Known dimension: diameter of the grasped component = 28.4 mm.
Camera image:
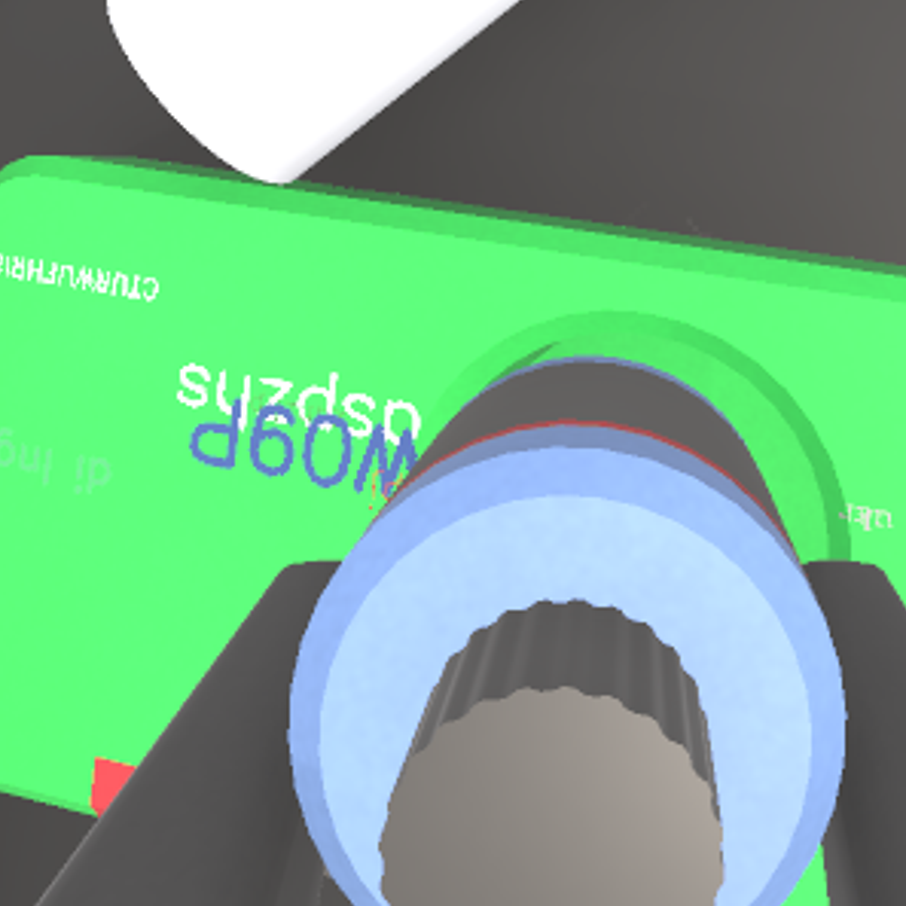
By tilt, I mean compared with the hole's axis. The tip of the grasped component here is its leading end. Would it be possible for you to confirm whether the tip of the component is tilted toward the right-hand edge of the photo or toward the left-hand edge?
It is tilted toward the left-hand edge.

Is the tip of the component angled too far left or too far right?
Too far left

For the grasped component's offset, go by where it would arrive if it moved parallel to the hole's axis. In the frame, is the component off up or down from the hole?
up

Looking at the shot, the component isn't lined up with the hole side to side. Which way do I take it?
Right

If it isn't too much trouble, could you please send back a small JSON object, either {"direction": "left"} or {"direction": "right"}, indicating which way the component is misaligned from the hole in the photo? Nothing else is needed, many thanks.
{"direction": "left"}

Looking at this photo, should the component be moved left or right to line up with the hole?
It should be moved right.
